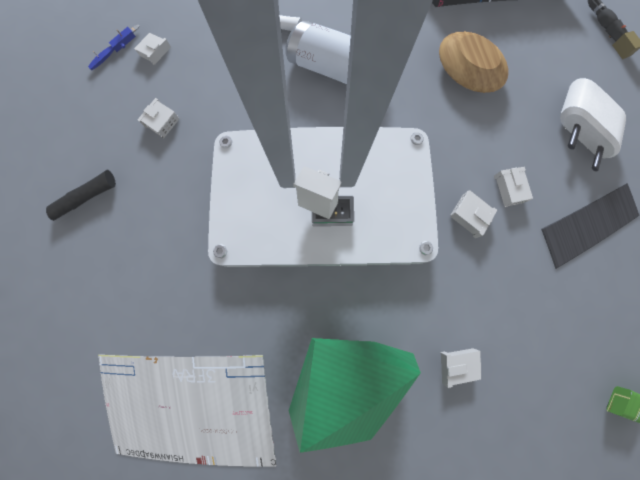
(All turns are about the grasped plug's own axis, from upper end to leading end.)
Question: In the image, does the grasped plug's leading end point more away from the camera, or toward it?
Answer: away

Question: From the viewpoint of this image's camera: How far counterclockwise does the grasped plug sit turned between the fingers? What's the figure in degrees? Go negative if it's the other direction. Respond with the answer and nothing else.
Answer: -26
